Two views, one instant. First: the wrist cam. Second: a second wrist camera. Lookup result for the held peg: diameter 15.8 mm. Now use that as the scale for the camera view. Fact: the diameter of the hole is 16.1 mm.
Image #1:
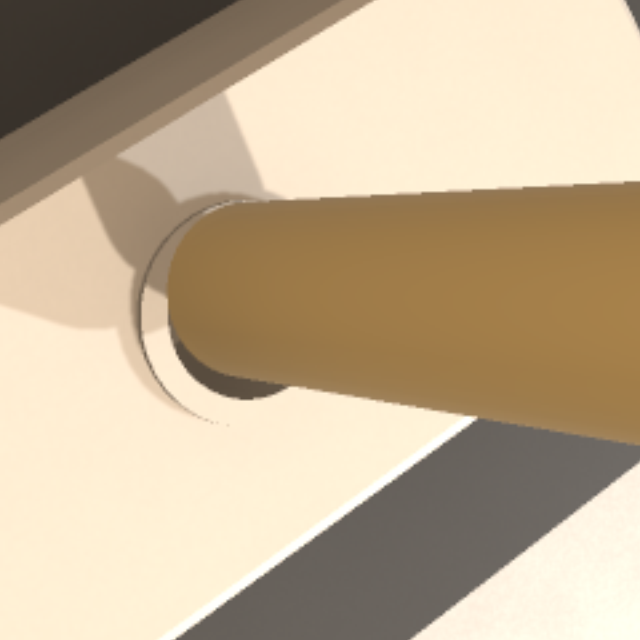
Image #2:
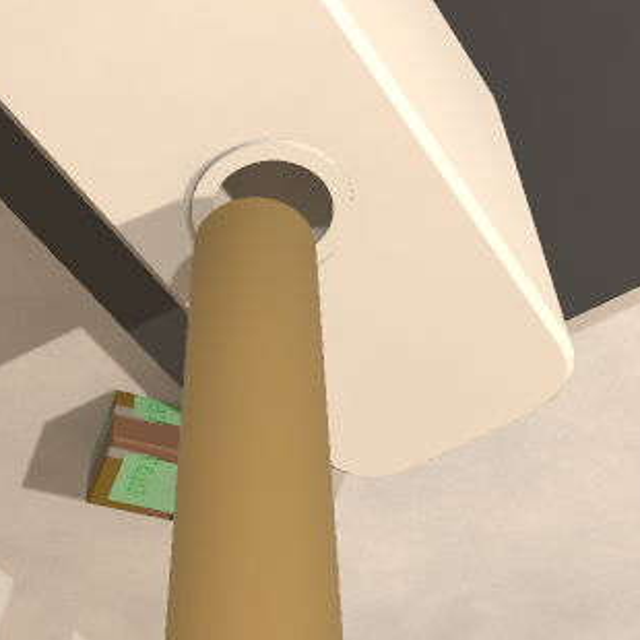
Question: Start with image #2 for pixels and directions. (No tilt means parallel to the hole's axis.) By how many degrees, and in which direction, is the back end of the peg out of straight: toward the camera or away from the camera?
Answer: 4°, toward the camera

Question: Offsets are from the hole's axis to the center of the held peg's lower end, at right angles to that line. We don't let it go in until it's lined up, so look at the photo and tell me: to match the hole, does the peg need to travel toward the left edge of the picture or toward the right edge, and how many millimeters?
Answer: Toward the right edge, 2.5 mm

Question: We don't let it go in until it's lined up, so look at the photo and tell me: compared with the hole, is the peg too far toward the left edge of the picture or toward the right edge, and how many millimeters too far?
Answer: Toward the left edge, 2.5 mm

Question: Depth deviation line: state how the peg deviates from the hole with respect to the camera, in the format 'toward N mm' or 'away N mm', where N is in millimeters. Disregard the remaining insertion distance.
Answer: away 2.2 mm

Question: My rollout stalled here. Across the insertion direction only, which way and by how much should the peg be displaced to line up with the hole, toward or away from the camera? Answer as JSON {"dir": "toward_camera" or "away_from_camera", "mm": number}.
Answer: {"dir": "toward_camera", "mm": 2.2}

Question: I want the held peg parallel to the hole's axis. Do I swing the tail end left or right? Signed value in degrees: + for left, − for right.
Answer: -1

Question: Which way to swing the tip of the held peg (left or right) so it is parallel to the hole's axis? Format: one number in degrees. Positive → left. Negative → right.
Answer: 1
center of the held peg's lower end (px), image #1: (248, 289)
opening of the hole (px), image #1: (249, 313)
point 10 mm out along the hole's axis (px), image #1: (289, 319)
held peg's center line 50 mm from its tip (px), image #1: (569, 307)
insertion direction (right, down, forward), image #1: [-0.39, 0.02, 0.92]
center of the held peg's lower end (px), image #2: (254, 249)
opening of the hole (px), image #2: (272, 211)
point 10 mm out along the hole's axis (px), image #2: (274, 258)
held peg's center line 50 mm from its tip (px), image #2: (254, 533)
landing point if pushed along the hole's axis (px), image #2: (254, 225)
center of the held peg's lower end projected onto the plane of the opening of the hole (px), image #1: (228, 287)

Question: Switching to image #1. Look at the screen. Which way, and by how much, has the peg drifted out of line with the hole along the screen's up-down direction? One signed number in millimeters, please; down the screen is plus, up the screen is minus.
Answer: -2.2 mm
